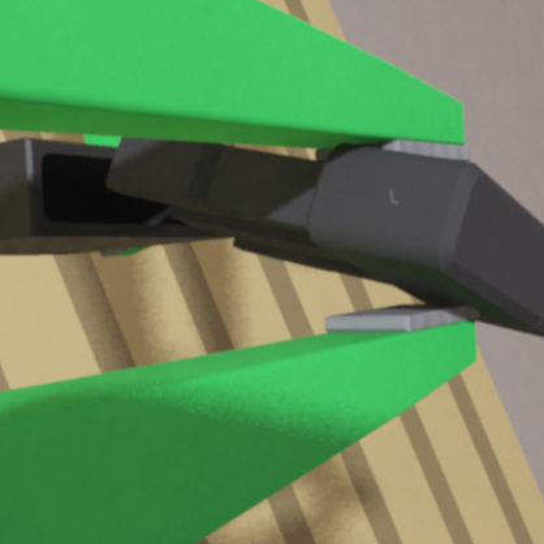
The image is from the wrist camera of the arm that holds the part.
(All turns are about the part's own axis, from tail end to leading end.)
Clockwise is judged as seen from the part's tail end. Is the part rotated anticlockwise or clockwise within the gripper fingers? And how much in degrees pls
18 degrees clockwise

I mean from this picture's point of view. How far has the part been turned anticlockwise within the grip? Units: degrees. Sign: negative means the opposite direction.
-18
